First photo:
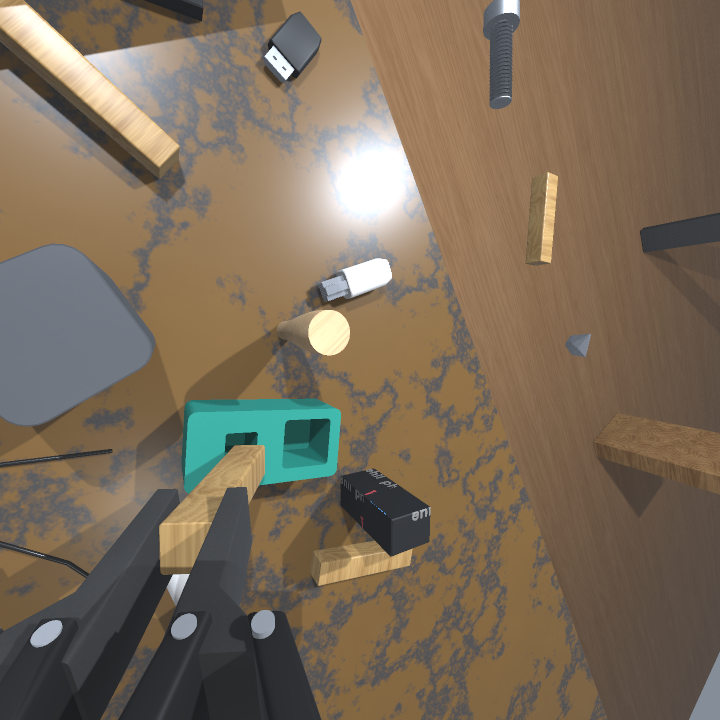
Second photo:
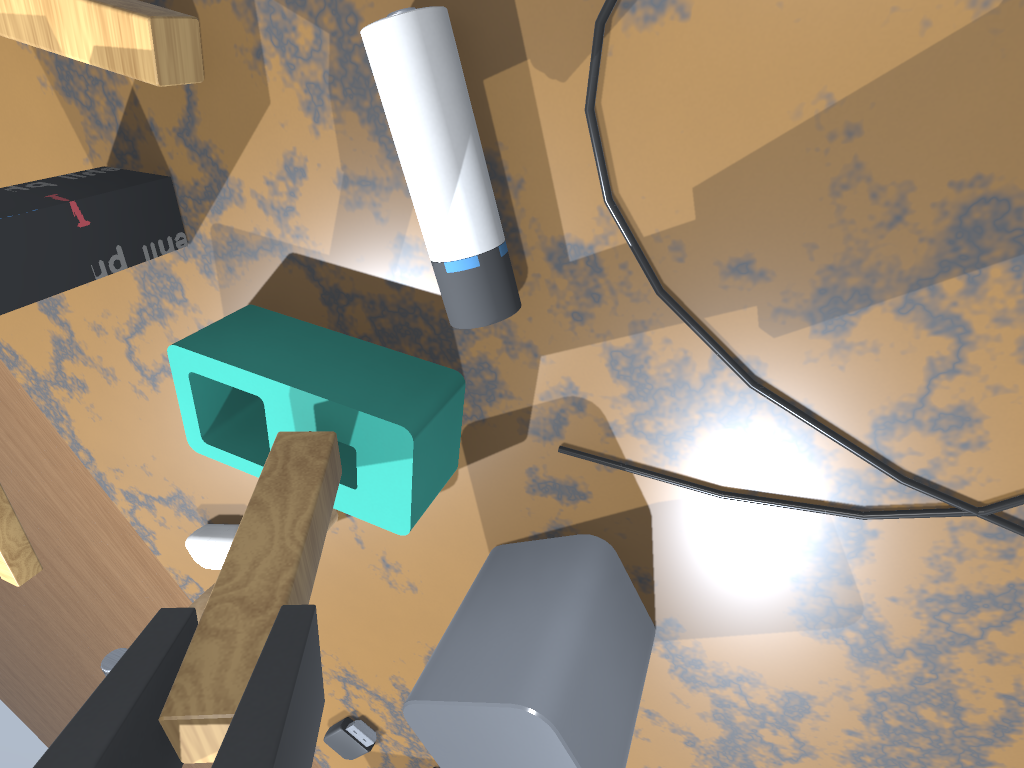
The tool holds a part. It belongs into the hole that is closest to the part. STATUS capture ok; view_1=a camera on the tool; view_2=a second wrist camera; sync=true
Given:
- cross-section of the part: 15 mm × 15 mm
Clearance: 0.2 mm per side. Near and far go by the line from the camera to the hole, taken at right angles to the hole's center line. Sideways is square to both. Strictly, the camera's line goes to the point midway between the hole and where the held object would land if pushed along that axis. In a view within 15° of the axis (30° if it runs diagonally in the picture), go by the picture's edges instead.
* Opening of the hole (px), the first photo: (241, 448)
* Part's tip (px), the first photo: (249, 460)
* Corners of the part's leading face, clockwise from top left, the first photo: (233, 445), (264, 444), (265, 474), (234, 475)
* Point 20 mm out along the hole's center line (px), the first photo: (249, 461)
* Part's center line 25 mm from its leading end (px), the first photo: (234, 480)
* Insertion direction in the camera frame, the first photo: [-0.49, -0.09, 0.87]
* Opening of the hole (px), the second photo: (332, 460)
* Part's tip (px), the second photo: (310, 452)
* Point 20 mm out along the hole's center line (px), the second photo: (283, 507)
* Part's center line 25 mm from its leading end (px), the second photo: (287, 523)
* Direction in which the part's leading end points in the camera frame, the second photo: [-0.06, -0.56, 0.83]
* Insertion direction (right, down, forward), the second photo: [0.37, -0.48, 0.80]
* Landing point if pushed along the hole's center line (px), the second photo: (321, 443)
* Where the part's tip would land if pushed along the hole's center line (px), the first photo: (247, 456)
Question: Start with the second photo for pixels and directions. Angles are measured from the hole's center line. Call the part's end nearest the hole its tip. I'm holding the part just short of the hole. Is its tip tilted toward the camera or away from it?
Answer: Away from the camera.
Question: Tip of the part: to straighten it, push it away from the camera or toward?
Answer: Toward
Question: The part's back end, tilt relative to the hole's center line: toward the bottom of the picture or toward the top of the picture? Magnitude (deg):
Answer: 20.2° down
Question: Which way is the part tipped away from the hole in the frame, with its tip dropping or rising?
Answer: rising
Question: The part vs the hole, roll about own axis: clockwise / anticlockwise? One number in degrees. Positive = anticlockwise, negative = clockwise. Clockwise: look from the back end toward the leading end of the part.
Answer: +4.4
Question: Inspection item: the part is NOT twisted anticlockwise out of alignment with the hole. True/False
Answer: False
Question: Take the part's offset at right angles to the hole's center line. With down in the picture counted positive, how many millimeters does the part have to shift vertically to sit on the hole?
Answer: 6 mm
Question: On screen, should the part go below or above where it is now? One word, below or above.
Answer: below
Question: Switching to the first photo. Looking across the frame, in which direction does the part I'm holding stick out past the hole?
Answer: To the right.
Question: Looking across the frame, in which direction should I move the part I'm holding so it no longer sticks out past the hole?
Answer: To the left.
